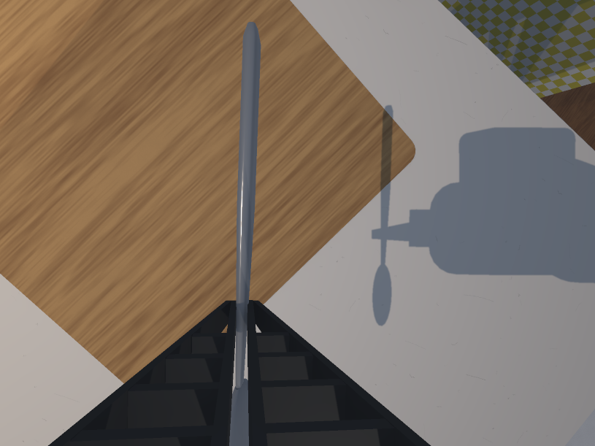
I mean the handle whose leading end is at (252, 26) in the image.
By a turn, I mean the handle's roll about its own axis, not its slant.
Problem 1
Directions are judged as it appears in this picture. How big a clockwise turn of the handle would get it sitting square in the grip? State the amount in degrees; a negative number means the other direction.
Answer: +17
